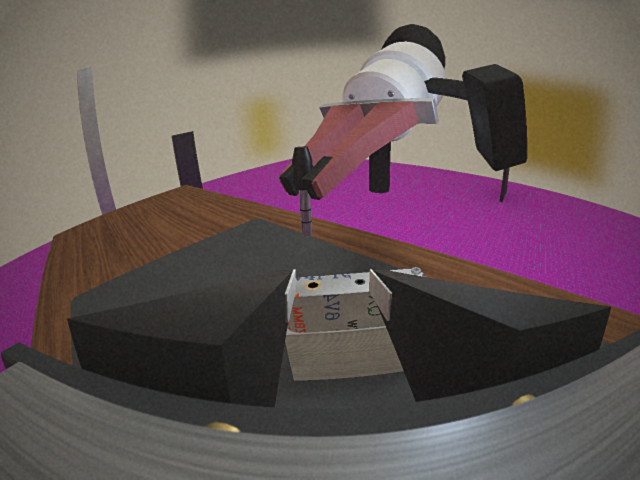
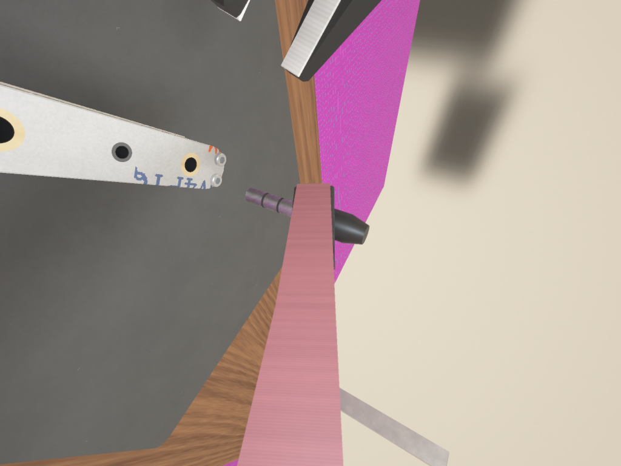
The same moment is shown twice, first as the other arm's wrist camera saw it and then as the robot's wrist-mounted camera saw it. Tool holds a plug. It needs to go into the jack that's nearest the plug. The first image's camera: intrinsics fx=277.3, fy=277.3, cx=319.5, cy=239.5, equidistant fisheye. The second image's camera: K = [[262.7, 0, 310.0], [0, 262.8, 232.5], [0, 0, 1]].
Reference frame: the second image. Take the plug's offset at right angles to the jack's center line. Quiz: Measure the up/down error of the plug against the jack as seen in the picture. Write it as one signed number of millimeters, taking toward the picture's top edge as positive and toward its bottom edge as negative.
-4 mm
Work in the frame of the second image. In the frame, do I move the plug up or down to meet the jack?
up
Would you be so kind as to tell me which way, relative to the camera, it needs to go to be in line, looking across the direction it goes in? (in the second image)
Toward the camera
